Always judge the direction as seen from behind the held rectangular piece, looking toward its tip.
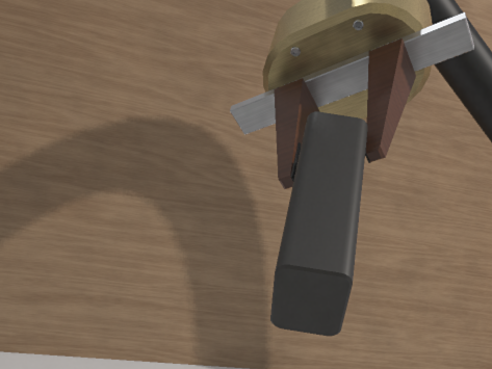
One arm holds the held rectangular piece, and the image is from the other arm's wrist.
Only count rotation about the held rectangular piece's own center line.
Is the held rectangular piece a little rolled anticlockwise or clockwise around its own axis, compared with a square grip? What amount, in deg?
32.0 degrees anticlockwise
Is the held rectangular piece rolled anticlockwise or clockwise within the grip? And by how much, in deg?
32.0 degrees anticlockwise
